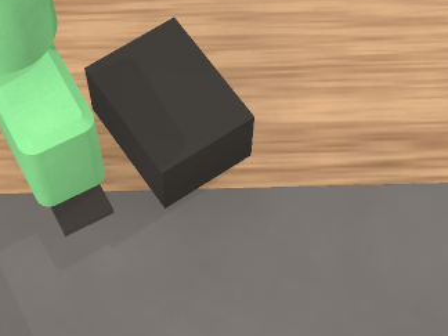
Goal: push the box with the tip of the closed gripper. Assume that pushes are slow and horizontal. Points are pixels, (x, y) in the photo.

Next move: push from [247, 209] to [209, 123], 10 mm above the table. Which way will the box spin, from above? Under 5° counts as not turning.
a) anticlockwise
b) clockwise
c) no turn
a

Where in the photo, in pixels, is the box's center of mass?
[169, 112]
